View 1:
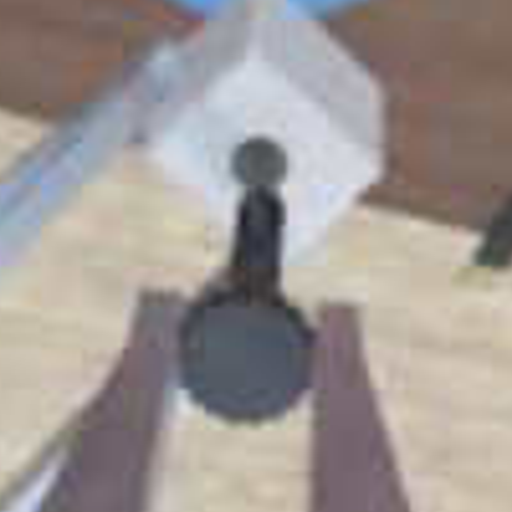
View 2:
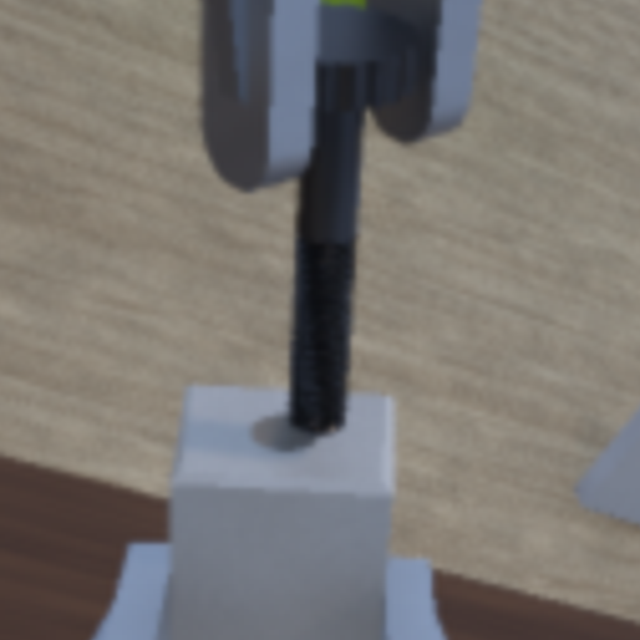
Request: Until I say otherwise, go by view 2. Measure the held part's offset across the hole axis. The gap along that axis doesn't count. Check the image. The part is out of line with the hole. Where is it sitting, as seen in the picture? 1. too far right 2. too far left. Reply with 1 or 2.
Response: 1
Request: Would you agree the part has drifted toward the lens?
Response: Yes
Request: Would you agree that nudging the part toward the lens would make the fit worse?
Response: Yes
